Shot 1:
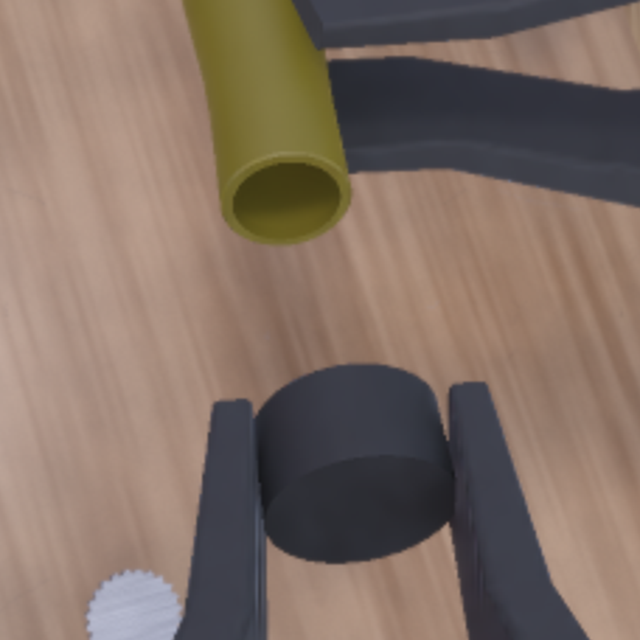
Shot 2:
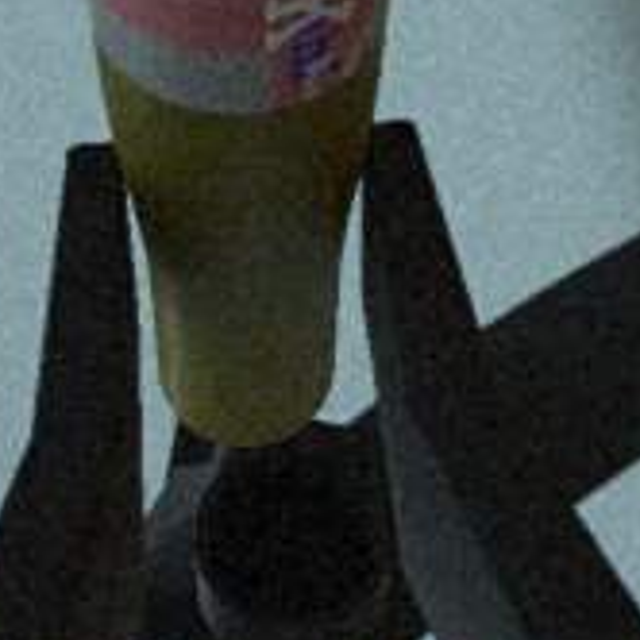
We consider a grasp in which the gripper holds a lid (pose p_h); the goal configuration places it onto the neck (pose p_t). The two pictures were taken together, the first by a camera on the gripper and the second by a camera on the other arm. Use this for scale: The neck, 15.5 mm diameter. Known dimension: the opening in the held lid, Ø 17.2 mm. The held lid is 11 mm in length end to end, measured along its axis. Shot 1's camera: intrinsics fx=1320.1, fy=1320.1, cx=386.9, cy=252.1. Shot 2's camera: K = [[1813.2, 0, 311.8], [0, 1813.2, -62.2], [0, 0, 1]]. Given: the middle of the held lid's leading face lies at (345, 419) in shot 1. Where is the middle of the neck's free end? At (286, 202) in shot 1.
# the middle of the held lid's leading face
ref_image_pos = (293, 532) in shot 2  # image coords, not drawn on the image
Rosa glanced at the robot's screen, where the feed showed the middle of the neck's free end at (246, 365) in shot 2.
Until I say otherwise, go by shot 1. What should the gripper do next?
Shift the lid 0.0023 m to the left and 0.0049 m toward the viewer. Then slide it straight on.
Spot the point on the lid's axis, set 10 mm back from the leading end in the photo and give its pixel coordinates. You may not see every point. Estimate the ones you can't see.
(360, 500)
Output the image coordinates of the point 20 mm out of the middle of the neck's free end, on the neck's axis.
(308, 333)
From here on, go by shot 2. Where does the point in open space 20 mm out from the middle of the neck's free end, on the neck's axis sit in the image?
(248, 464)
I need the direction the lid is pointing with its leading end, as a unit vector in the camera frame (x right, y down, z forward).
[0.02, -0.65, -0.76]
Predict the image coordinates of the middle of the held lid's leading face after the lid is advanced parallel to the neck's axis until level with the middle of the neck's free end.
(296, 399)
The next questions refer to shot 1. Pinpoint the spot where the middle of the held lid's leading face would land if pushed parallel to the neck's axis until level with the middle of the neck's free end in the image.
(310, 227)
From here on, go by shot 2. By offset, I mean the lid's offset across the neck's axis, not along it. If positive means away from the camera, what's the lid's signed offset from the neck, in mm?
-3.3 mm
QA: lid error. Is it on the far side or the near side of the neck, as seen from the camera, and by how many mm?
Near side, 3.3 mm
